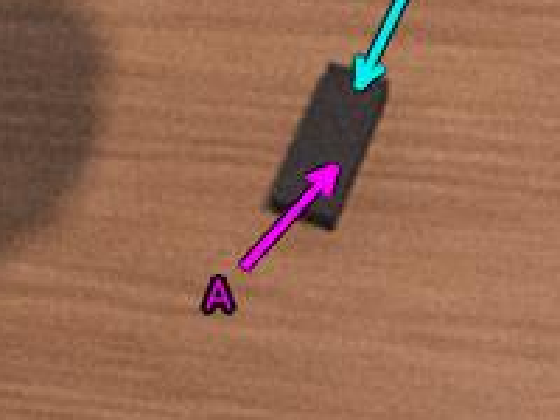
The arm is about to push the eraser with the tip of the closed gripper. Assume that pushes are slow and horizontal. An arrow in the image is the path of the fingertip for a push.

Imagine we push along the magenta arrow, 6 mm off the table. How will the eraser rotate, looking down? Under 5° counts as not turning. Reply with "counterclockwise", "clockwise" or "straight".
counterclockwise
